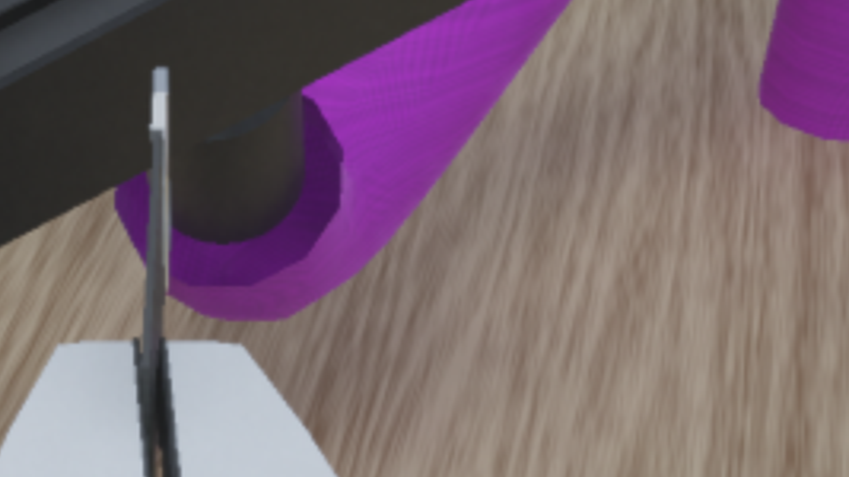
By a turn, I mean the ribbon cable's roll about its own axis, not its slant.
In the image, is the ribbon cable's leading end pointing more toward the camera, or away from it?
Away
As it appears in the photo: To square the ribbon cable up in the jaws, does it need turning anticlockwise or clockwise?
Clockwise
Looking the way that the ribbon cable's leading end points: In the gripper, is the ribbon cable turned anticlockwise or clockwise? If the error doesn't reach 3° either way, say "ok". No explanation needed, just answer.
Anticlockwise
